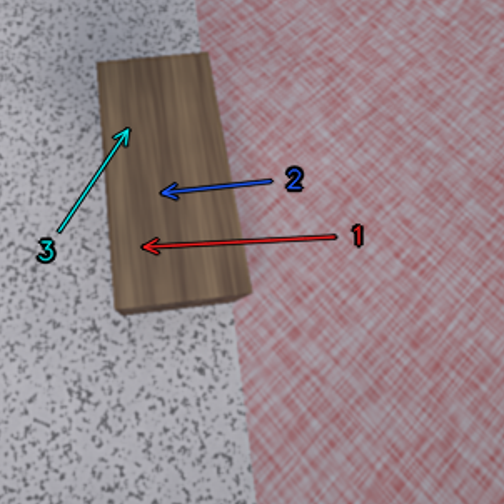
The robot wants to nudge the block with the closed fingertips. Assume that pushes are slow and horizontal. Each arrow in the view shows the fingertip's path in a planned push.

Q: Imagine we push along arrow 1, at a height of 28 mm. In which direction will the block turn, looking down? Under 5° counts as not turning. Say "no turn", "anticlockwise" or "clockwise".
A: clockwise
